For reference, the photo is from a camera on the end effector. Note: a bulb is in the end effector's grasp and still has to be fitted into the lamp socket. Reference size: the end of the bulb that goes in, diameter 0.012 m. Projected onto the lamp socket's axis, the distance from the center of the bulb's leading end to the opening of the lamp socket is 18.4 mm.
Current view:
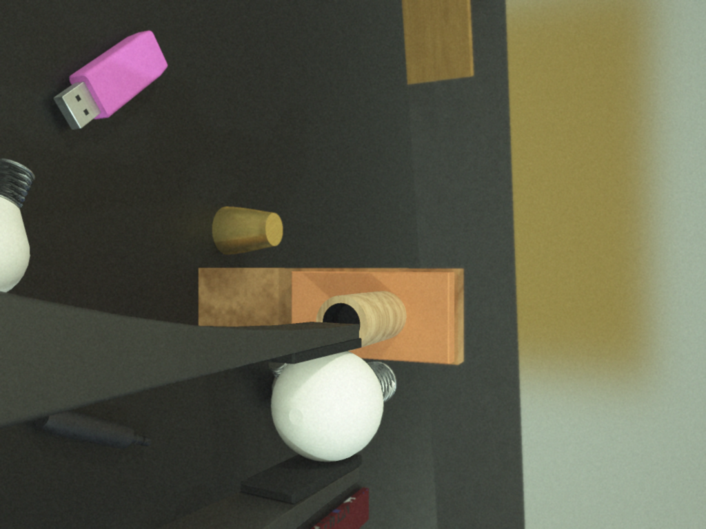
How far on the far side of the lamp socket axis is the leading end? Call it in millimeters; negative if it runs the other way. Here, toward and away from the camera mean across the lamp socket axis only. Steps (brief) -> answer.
Leading end at (378, 381), lamp socket at (341, 323)
Gap along the axis ≈ 18.4 mm
Pushed straight in, it lands at (400, 371)
Its miss has a component of 42.3 px closer to the camera
Scale that way ≈ 2.88 px/mm
Offset = 42.3 / 2.88 = 14.7 mm
Answer: -14.7

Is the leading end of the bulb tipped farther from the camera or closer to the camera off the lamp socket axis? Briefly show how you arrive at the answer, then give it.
If it were straight, the bulb would be seen about 24° from end-on
It's seen about 29° from end-on
Its tail end leans 29 - 24 = 5° farther from the camera, so its leading end points closer to the camera
Answer: closer

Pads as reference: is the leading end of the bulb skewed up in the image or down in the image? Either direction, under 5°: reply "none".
none

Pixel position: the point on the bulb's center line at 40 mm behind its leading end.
(299, 415)

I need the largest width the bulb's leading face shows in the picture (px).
41 px

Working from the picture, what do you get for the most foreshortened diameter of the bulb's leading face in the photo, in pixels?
35 px

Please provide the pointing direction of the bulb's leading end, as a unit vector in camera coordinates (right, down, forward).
[0.49, -0.03, 0.87]
